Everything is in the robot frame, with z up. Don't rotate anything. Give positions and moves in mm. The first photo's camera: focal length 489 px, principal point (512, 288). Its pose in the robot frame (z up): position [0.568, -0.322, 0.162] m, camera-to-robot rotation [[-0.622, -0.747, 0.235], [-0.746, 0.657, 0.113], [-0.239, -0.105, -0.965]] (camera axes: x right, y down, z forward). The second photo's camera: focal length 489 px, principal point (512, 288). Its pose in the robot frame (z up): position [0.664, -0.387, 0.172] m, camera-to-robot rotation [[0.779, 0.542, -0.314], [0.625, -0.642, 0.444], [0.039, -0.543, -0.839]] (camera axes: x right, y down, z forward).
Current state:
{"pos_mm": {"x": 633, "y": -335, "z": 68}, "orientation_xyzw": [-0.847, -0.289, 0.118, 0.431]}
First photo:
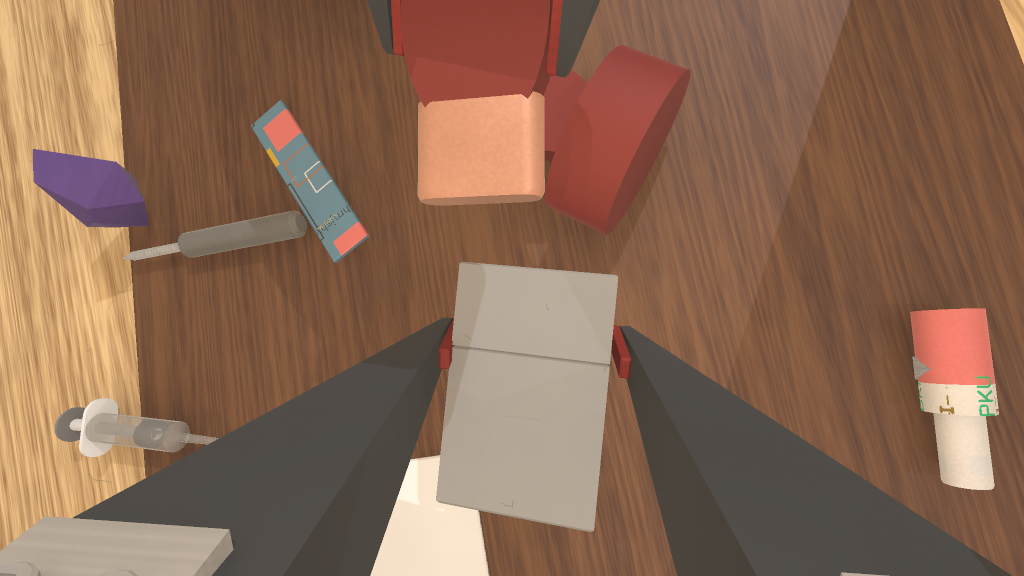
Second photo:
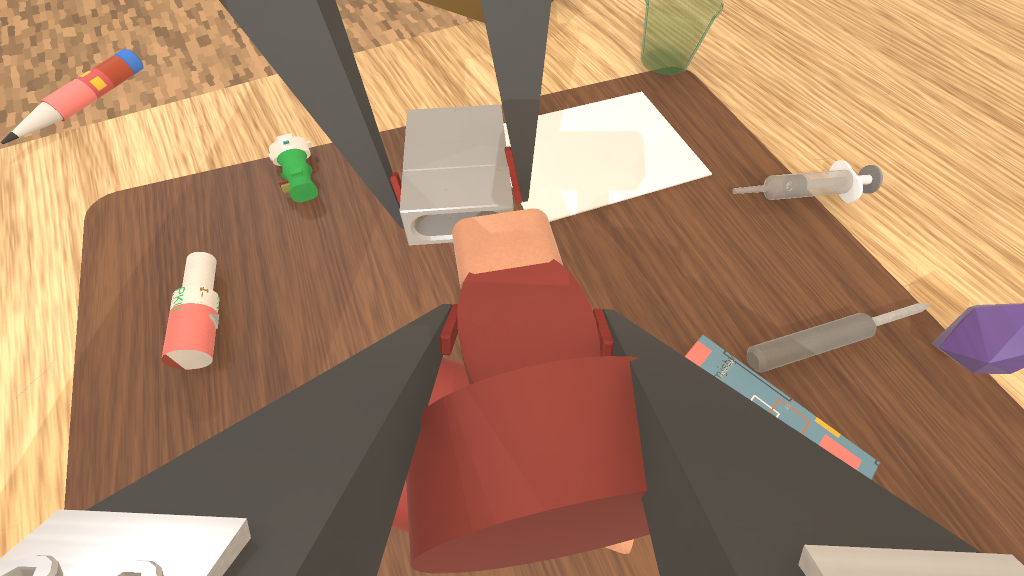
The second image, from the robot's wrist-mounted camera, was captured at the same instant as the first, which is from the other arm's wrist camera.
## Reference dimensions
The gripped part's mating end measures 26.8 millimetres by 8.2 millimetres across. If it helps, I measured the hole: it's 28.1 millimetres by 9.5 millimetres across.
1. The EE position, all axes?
{"x": 633, "y": -335, "z": 68}
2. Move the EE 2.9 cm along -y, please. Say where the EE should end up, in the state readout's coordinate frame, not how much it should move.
{"x": 633, "y": -364, "z": 68}
